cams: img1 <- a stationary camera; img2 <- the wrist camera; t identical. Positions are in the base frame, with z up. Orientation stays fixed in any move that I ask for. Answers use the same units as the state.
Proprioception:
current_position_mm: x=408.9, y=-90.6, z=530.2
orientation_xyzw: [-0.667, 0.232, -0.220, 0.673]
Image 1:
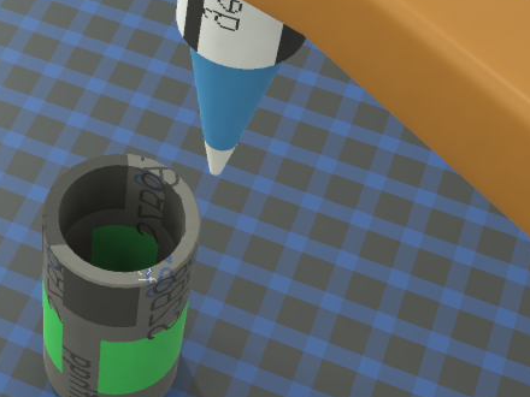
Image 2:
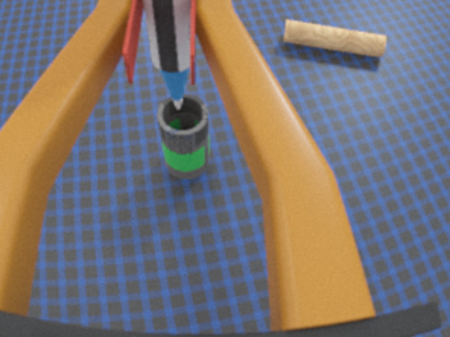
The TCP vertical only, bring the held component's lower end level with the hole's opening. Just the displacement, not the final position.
x=0.0, y=0.0, z=-26.8
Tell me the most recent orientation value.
[-0.667, 0.232, -0.220, 0.673]
